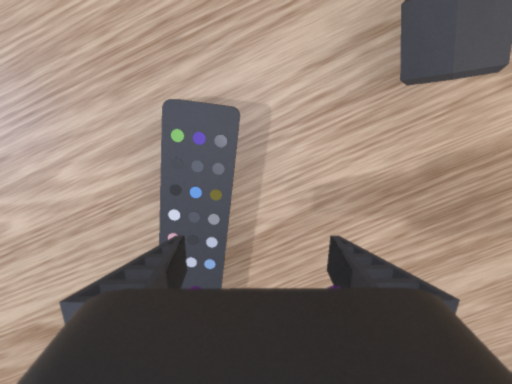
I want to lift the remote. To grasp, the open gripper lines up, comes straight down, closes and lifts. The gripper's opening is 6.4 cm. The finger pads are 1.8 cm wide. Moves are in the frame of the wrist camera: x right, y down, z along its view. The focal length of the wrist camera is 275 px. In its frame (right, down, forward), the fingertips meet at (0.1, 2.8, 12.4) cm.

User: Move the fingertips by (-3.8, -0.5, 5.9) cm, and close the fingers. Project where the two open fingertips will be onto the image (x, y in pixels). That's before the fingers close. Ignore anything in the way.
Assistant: (150, 226) and (247, 226)

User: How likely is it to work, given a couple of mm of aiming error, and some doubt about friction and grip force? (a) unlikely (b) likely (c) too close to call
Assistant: b

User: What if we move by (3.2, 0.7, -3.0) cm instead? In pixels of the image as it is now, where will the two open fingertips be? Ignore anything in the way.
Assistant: (256, 294) and (442, 293)

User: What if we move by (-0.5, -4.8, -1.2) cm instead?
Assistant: (165, 140) and (322, 141)

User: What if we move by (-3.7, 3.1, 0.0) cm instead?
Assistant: (102, 323) and (246, 322)

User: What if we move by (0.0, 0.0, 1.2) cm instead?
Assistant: (192, 248) and (322, 248)

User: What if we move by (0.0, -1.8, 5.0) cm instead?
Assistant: (206, 206) and (307, 206)

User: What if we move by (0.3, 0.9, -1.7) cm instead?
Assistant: (182, 287) and (346, 286)

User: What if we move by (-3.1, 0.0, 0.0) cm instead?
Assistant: (115, 253) and (259, 253)
